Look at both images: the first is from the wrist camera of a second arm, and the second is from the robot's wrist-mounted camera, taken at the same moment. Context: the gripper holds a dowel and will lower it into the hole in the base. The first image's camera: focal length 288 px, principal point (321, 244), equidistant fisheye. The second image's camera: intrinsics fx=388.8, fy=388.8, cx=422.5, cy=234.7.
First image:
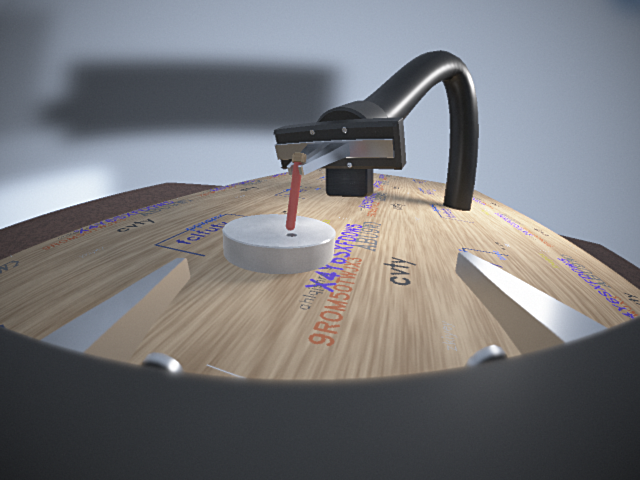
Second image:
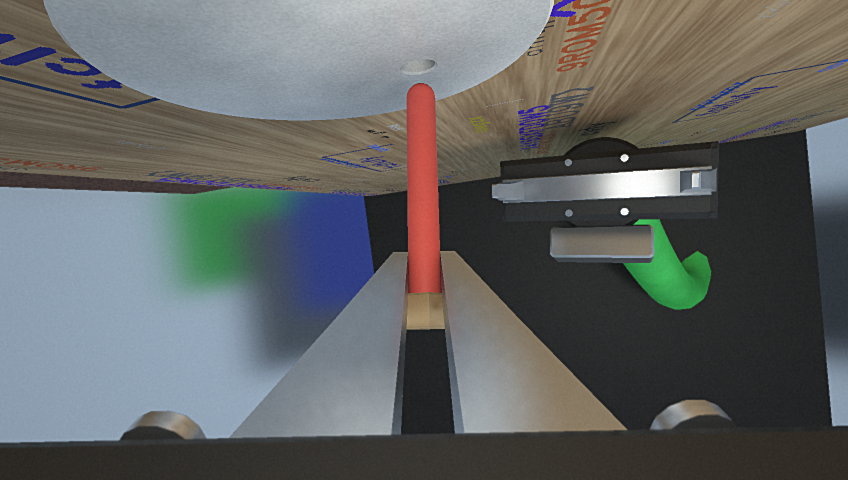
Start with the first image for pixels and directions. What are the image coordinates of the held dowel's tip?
(289, 230)
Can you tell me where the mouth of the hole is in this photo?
(291, 234)
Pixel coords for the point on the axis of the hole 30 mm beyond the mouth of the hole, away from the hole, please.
(293, 197)
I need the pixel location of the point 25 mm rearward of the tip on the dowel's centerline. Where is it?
(293, 198)
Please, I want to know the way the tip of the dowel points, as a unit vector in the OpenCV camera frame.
[-0.12, 0.99, 0.03]
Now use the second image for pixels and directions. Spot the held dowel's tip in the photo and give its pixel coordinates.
(420, 85)
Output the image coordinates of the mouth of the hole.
(418, 67)
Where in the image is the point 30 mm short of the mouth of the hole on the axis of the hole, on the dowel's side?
(433, 185)
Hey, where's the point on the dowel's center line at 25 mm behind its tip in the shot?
(422, 175)
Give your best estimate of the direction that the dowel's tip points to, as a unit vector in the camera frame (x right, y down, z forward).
[-0.02, -0.97, 0.25]
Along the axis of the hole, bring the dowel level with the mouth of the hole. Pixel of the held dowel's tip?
(418, 70)
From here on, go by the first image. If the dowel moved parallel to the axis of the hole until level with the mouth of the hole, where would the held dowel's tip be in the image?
(289, 235)
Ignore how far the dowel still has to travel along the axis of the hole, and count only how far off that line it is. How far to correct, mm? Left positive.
-1.3 mm
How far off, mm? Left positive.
1.3 mm
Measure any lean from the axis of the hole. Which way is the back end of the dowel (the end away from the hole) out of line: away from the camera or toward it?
Away from the camera
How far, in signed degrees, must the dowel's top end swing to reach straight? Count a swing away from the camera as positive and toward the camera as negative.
-17°
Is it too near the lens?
Yes
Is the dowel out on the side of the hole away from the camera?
No
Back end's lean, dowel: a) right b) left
a
